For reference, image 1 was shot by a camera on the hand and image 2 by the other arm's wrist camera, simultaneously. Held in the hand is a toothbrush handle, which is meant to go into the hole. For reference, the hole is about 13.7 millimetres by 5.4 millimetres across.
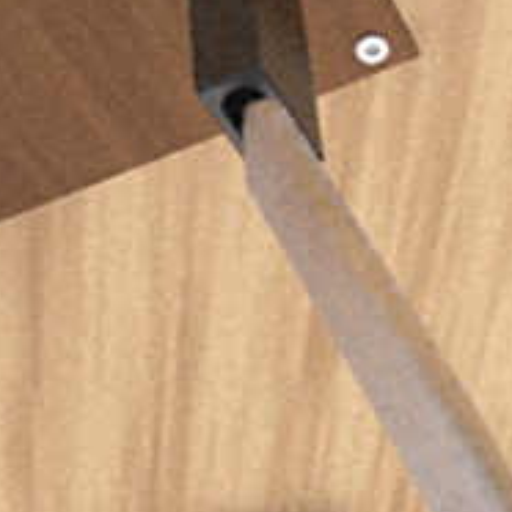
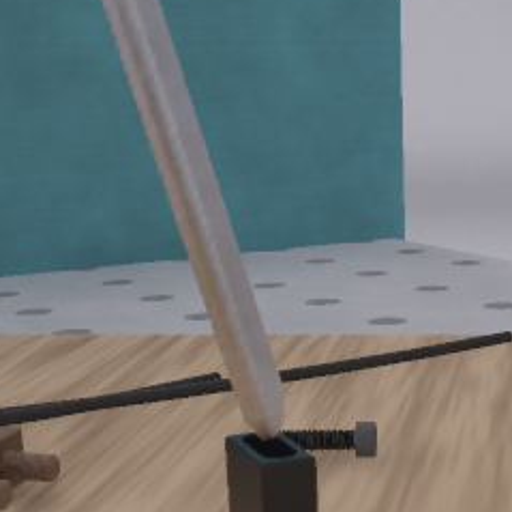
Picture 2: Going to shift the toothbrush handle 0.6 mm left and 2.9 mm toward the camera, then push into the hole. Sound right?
Not yet. That move goes the wrong way. Swing the toothbrush handle's rear end 14 degrees right and 6 degrees away from the camera, pivoting on its leading end. Roll it 32 degrees counterclockwise, as seen from its rear end. Move the toothbrush handle 0.6 mm left and 2.9 mm away from the camera. Then guide it straight in.
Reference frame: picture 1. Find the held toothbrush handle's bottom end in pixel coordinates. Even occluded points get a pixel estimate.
(254, 129)
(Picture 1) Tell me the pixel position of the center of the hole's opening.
(262, 129)
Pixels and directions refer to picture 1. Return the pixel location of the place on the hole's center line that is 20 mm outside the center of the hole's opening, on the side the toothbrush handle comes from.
(275, 248)
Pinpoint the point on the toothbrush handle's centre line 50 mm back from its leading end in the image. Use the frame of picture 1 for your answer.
(418, 402)
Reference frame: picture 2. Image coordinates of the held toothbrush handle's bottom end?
(272, 428)
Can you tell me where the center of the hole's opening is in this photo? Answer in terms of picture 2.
(268, 445)
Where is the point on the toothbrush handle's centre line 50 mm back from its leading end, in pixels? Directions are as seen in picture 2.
(154, 73)
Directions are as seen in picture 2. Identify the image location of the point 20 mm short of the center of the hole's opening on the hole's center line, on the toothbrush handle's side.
(261, 307)
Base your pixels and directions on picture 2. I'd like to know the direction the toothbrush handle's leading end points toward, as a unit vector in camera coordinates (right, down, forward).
[0.26, 0.88, 0.40]
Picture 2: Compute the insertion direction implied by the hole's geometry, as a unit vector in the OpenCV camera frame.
[0.03, 0.96, 0.29]
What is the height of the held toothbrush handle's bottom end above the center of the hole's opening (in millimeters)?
3.4 mm
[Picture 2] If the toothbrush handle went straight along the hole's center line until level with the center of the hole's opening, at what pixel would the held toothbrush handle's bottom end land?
(273, 451)
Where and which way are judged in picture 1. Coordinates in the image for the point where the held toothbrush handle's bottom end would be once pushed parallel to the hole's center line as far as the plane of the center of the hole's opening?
(252, 111)
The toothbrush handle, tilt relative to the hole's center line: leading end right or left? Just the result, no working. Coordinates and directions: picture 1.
Left
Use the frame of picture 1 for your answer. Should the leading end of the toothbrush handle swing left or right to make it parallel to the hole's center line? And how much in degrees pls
Right, 14 degrees
